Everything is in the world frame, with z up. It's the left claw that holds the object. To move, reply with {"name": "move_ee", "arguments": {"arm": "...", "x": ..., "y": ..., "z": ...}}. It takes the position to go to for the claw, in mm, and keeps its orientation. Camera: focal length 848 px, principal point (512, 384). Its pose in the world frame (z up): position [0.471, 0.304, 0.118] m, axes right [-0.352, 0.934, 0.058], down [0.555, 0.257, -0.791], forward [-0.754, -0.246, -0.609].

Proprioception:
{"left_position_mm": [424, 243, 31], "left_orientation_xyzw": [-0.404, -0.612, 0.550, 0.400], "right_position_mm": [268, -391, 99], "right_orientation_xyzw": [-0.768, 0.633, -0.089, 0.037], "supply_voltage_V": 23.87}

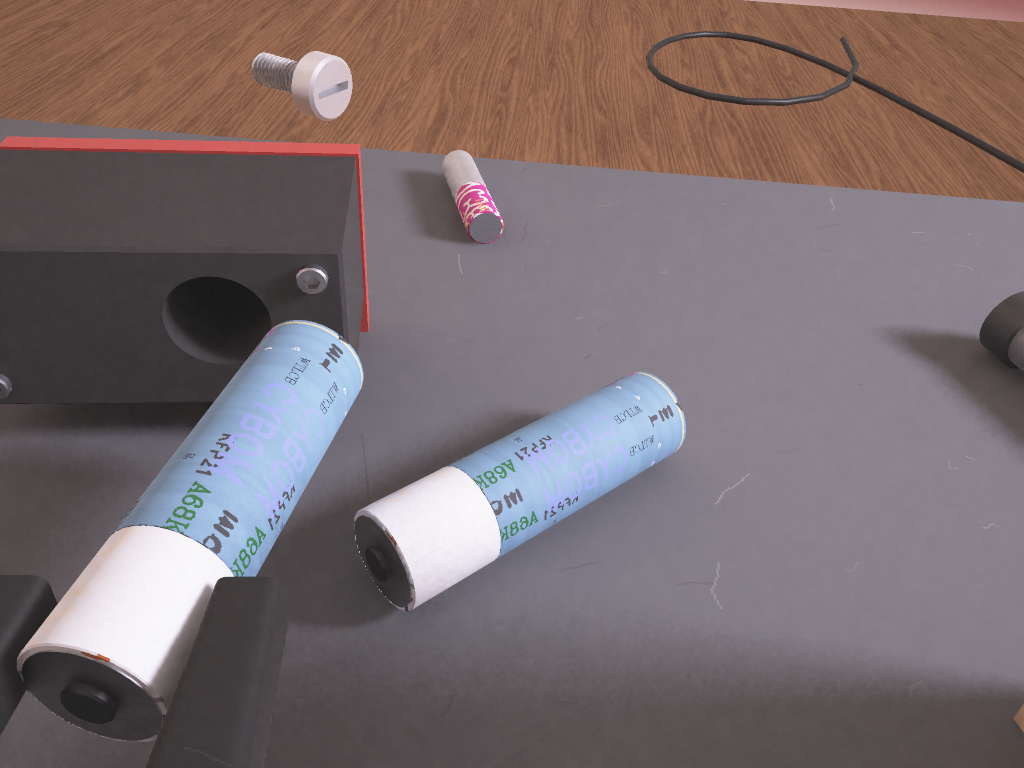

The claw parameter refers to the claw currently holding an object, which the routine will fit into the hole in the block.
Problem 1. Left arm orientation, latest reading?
[-0.404, -0.612, 0.550, 0.400]

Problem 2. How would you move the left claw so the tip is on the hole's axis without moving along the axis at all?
{"name": "move_ee", "arguments": {"arm": "left", "x": 432, "y": 227, "z": 31}}
